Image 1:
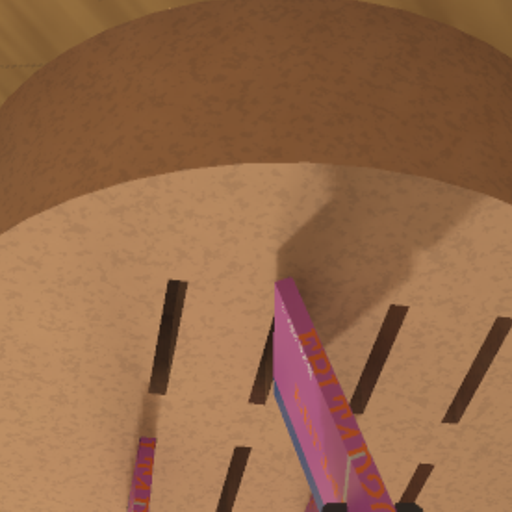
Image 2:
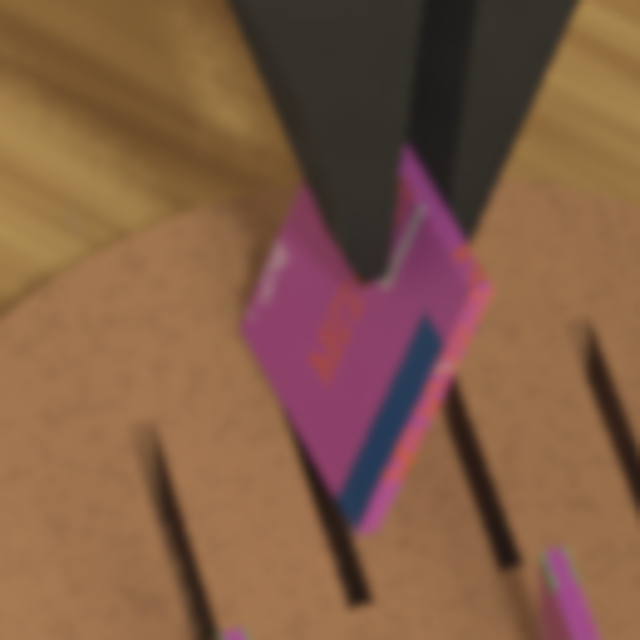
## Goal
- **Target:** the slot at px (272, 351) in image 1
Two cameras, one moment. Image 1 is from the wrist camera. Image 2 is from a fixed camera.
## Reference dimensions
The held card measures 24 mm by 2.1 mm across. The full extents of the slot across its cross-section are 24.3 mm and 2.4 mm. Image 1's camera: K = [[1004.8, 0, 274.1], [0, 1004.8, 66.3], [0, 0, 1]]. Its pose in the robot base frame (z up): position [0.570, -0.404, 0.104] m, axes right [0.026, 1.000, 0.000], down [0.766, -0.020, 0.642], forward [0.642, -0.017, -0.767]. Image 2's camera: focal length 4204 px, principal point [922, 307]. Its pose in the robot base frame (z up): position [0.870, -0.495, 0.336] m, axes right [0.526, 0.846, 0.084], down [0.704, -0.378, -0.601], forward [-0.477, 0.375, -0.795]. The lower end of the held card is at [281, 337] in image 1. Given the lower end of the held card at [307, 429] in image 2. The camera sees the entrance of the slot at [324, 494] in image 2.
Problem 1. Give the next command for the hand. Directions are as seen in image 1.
Tilt the held card's back end 19.6° left and 2.3° toward the camera, pivoting on its leading end. Turn it 10.2° clockwise, as seen from its back end. Move the held card 1 mm left and 6 mm away from the camera. Then push it straight in.
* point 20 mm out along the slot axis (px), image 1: [272, 507]
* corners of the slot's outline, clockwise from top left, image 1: [280, 291], [300, 294], [265, 405], [247, 403]
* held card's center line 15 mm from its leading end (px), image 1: [327, 449]
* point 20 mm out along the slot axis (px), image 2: [317, 359]
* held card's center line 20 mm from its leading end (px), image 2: [375, 278]
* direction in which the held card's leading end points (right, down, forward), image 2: [-0.39, 0.66, 0.64]
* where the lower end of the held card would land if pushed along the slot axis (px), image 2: [307, 442]
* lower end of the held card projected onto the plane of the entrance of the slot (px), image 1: [281, 324]
